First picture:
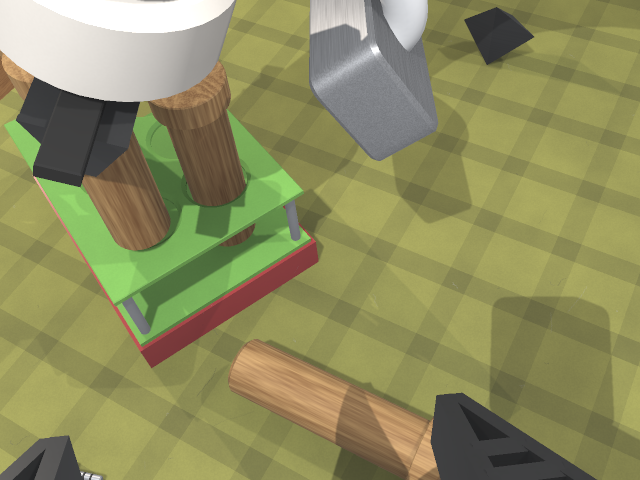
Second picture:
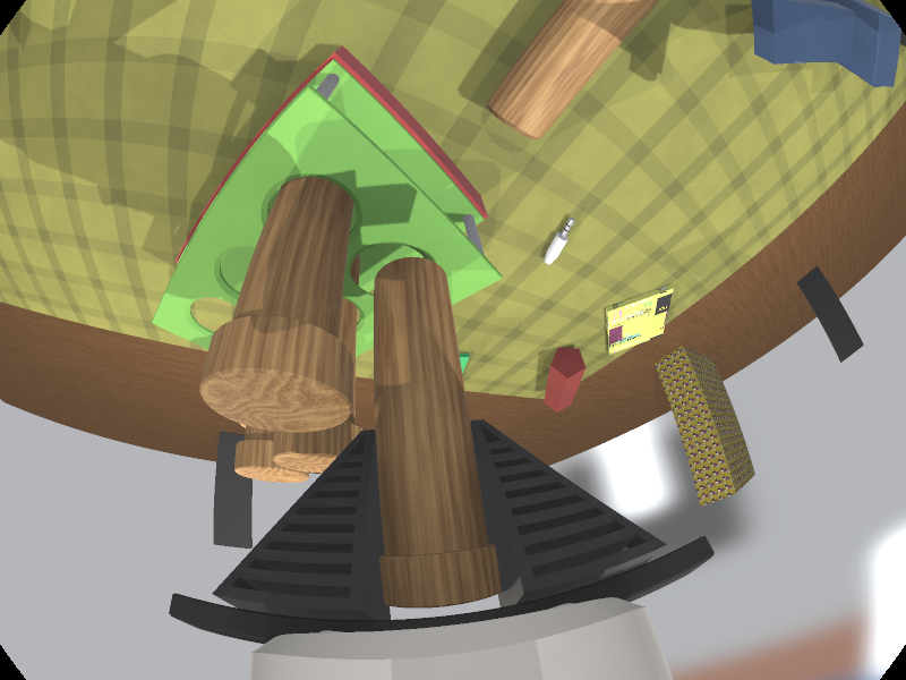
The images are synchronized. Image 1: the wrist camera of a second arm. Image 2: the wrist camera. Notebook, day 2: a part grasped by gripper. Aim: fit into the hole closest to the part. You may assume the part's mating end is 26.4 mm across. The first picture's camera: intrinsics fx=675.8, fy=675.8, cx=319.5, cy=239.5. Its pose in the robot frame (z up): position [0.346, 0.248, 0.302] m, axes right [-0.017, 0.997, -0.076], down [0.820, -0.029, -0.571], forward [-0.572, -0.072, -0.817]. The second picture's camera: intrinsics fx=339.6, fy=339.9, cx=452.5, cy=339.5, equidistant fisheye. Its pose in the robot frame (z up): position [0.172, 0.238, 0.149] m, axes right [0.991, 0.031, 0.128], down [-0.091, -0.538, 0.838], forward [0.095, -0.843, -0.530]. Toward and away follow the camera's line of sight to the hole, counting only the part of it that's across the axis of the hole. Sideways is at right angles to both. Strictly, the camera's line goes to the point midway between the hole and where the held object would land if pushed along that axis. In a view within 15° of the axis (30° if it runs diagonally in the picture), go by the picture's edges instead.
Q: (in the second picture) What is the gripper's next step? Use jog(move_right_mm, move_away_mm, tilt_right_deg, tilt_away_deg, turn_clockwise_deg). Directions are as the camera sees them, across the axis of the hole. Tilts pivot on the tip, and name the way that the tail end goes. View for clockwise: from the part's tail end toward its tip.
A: jog(-7.8, 1.2, 0, 0, 0)
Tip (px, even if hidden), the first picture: (142, 228)
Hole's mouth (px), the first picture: (146, 219)
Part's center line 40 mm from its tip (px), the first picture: (113, 169)
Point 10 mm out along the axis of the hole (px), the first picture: (139, 205)
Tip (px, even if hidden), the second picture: (410, 279)
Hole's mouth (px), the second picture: (389, 275)
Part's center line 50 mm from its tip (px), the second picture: (421, 410)
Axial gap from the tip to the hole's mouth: 4 mm
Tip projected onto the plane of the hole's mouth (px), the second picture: (410, 272)
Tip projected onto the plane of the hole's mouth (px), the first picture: (144, 233)
